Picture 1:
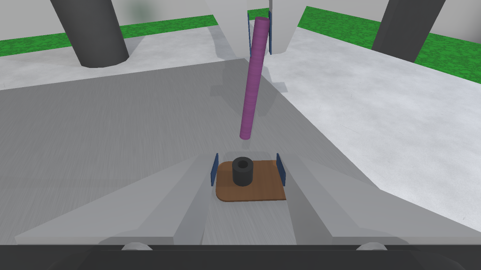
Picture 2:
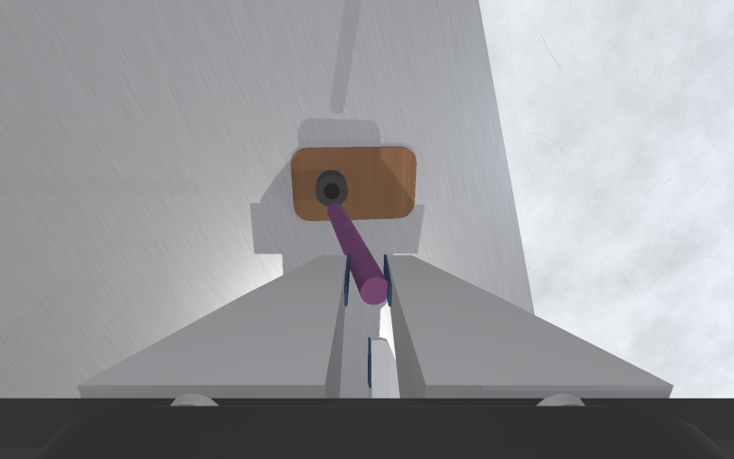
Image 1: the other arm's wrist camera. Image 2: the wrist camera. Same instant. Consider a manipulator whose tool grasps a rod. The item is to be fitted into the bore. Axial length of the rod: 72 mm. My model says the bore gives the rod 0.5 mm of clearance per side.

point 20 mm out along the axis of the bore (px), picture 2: (332, 201)
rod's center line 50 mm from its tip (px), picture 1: (255, 64)

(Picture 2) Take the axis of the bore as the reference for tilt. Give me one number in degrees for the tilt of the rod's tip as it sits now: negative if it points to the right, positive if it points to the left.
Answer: +6°

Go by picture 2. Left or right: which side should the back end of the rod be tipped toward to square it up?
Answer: Left
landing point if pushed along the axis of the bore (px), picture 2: (334, 195)

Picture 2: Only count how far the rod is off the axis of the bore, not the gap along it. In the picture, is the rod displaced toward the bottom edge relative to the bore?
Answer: Yes

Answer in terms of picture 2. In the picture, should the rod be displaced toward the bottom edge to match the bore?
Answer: No
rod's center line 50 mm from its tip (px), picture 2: (357, 255)
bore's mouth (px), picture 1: (242, 164)
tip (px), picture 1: (244, 136)

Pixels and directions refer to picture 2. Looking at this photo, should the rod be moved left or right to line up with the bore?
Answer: It should be moved left.

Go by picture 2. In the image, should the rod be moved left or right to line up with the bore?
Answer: Left
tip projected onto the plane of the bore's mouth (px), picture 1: (244, 166)
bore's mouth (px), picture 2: (331, 191)
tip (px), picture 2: (335, 211)
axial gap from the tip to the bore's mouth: 29.5 mm
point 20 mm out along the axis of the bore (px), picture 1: (242, 144)

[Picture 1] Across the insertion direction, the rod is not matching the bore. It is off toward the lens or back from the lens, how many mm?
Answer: Toward the lens, 2.1 mm.

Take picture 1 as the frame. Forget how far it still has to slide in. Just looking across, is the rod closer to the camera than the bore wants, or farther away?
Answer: closer
